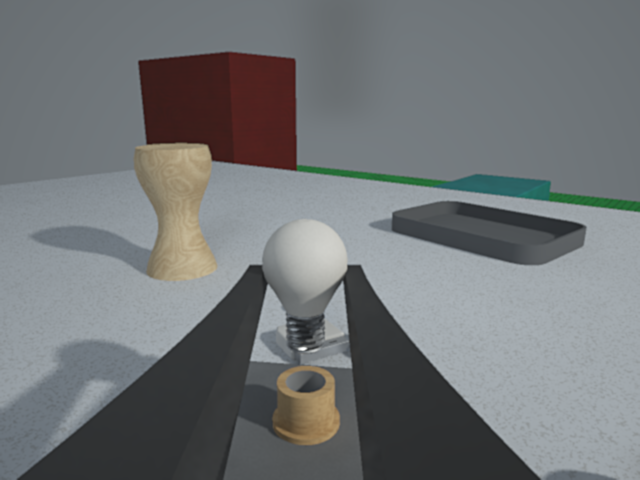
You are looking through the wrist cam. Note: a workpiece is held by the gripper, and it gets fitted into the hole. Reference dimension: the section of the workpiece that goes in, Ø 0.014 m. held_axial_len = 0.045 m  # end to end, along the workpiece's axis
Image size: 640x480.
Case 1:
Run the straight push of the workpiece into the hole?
Yes. It's lined up and straight, so slide it straight in.
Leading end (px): (305, 344)
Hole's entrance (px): (305, 381)
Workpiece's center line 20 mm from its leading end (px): (305, 292)
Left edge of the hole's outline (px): (285, 381)
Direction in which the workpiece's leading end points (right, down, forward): [0.00, 0.96, 0.28]
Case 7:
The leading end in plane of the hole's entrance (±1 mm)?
No
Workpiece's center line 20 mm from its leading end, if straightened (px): (305, 292)
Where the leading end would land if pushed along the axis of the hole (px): (305, 381)
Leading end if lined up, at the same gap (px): (305, 344)
